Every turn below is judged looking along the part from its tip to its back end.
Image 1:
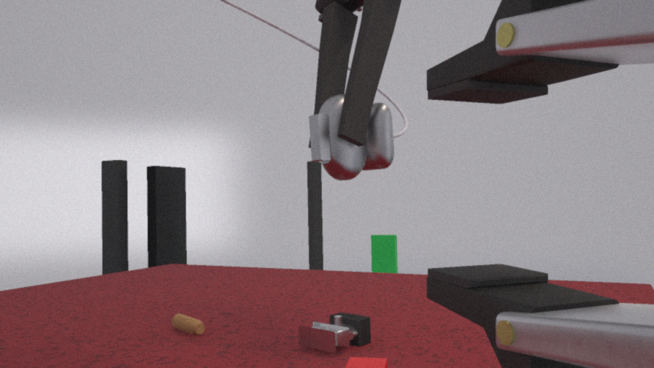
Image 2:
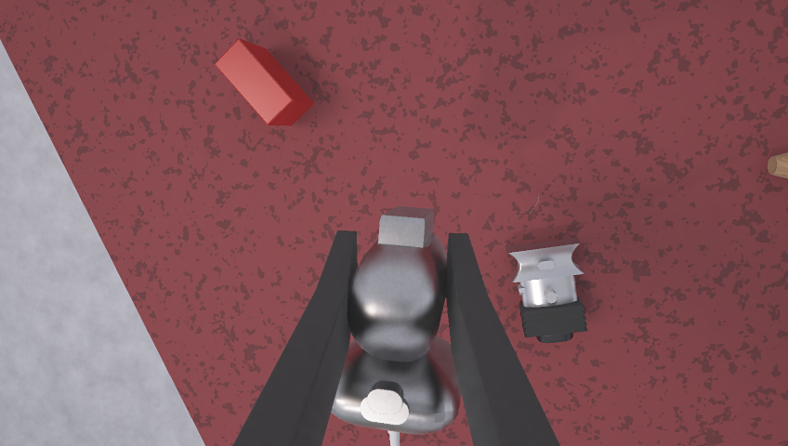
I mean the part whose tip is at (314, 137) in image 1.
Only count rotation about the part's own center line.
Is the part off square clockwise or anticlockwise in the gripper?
Clockwise
